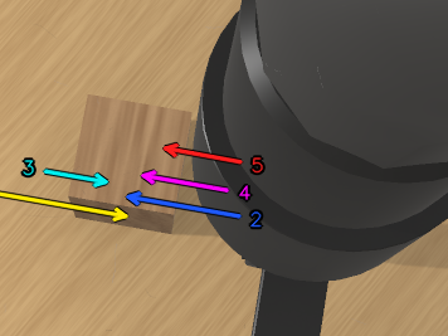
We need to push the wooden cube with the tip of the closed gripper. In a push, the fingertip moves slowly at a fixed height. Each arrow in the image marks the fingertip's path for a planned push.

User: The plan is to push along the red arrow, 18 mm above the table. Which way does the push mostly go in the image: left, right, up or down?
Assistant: left

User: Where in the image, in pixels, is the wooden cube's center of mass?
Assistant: [131, 167]

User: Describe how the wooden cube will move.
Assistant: It slides, and turns counterclockwise by about 10° (seen from above).
